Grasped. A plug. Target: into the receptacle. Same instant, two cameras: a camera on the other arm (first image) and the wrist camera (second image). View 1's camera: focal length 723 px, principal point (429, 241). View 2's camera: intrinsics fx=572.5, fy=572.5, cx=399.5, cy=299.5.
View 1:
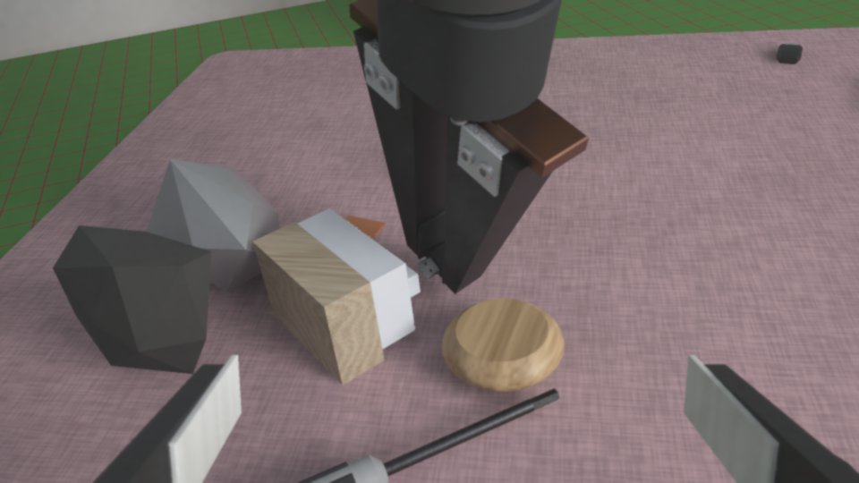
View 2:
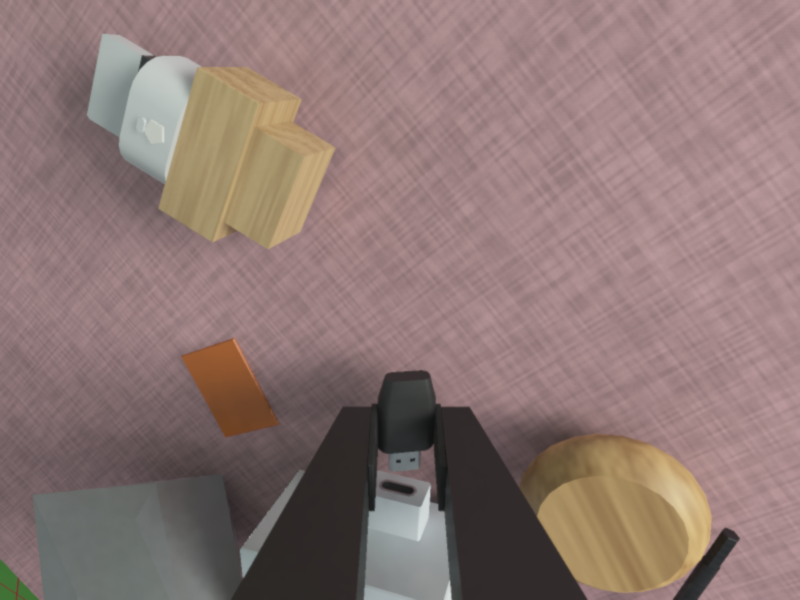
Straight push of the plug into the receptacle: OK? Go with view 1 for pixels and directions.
No. Twist the plug 28 degrees clockwise, as seen from its back end. Shift the plug 1.7 mm up in the image. Then push it straight in.
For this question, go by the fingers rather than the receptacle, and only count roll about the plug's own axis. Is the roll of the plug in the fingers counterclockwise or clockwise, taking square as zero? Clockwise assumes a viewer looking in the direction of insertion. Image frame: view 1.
Counterclockwise
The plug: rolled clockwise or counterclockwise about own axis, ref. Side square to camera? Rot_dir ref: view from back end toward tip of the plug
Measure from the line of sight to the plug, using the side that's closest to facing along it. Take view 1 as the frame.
Clockwise
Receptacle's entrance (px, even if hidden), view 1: (407, 274)
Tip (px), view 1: (421, 272)
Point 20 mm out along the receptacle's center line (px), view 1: (446, 253)
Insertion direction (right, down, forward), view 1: [-0.78, 0.42, -0.46]
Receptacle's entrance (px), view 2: (397, 487)
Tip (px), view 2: (404, 468)
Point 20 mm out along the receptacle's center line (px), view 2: (399, 423)
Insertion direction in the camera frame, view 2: [-0.03, 0.92, 0.38]
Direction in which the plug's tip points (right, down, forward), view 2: [-0.03, 0.92, 0.38]
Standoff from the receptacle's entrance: 5.8 mm
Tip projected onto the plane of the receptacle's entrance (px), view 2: (403, 486)
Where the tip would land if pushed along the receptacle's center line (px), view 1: (409, 278)
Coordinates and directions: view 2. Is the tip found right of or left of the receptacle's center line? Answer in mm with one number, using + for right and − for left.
+1.5
